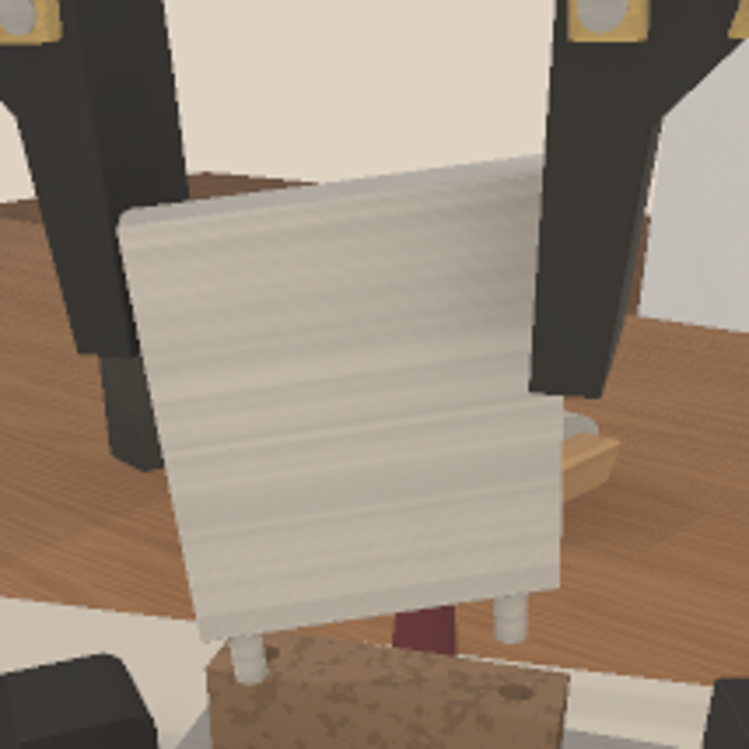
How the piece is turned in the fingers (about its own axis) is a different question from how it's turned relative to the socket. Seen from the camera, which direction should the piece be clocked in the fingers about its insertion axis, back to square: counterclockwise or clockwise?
clockwise

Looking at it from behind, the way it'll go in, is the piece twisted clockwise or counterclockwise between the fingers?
counterclockwise

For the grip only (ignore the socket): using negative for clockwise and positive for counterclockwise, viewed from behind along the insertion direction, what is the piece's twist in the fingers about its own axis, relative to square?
25°

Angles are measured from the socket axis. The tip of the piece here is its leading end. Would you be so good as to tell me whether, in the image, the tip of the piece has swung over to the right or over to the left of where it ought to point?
It has swung 5° over to the right.

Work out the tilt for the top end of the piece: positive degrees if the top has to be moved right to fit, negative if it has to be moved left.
+5°

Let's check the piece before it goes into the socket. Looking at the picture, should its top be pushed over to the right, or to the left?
Right

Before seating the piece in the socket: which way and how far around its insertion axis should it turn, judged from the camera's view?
clockwise 24°

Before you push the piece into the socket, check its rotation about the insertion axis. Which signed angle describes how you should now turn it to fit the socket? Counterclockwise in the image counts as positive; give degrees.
-24°

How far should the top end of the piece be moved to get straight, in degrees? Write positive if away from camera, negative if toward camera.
+4°

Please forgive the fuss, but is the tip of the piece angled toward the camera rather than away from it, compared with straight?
No

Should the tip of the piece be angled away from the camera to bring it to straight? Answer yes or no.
no
